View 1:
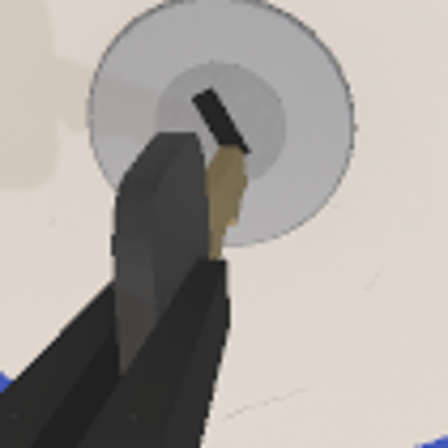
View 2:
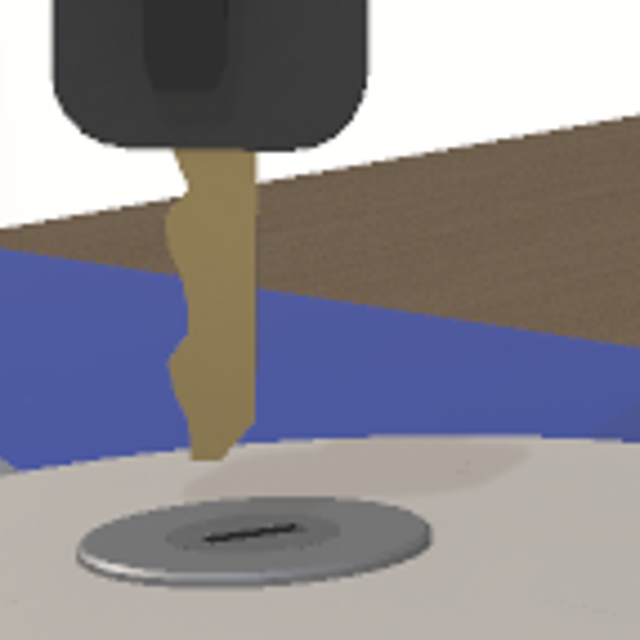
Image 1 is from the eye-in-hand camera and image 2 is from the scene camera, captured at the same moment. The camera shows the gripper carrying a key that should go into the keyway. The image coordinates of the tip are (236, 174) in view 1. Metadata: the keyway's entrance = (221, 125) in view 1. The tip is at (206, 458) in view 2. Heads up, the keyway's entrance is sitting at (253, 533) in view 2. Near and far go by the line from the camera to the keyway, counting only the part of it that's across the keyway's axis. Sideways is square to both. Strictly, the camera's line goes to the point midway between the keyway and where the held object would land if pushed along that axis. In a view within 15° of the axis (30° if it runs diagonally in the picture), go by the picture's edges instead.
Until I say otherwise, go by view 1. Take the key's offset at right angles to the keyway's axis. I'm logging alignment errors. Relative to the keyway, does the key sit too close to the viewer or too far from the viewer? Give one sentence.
It sits too far from the viewer.
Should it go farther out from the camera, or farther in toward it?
Farther in toward the camera, 2.1 mm.
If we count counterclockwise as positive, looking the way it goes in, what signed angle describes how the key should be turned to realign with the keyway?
26°
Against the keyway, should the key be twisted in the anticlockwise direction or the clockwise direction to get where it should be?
anticlockwise
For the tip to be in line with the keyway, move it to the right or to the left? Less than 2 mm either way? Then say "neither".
Left
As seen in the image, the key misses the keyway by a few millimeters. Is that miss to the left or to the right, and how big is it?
To the right, 2.9 mm
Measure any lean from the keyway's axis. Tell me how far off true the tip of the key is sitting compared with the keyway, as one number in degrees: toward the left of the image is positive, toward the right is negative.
-4°
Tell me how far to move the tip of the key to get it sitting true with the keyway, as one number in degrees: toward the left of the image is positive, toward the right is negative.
4°
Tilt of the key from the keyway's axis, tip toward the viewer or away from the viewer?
Away
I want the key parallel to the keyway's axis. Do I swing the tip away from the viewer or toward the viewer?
Toward
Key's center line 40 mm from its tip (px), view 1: (156, 314)
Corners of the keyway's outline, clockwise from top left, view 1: (190, 97), (213, 86), (251, 152), (229, 163)
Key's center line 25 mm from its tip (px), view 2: (209, 126)
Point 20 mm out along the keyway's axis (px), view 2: (237, 271)
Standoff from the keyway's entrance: 6.3 mm
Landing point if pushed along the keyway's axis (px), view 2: (211, 541)
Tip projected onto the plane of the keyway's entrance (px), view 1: (242, 153)
